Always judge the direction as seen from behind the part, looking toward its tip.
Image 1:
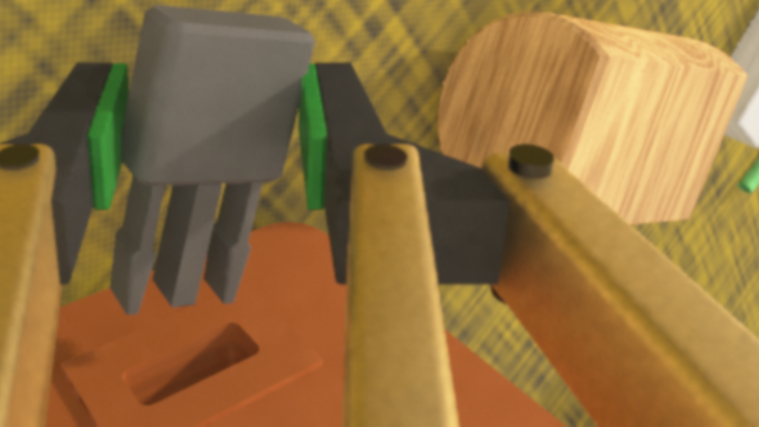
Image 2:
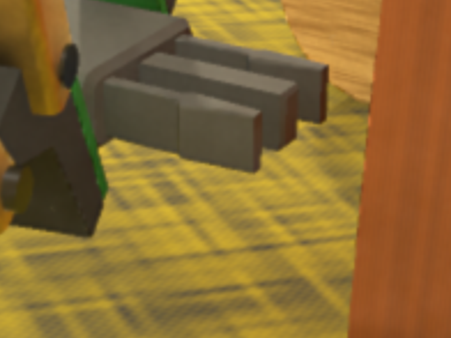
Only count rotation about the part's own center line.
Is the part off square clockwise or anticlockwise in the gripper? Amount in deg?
29 deg anticlockwise
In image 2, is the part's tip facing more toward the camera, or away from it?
toward
